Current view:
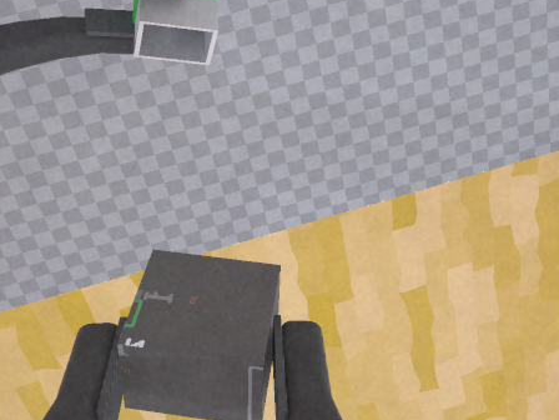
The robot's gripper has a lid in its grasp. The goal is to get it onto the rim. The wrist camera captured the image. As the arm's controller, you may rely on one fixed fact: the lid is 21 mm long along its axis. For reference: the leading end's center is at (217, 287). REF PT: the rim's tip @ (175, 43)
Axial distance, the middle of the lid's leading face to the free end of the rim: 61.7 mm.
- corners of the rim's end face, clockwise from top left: (139, 20), (218, 30), (209, 65), (133, 56)
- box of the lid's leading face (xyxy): [153, 248, 280, 325]
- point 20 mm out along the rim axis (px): (176, 104)
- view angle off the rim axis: 41°
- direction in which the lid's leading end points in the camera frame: [0.15, -0.52, 0.84]
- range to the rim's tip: 18.2 cm
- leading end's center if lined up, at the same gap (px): (180, 273)
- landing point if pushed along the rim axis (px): (204, 60)

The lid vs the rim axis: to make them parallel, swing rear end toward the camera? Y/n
no

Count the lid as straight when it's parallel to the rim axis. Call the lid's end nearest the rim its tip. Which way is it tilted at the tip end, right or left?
right

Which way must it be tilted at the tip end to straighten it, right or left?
left

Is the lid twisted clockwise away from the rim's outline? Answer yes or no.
No

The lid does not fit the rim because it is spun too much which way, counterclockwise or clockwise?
counterclockwise

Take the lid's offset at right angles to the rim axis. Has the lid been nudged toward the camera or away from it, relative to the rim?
Away from it

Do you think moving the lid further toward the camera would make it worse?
No
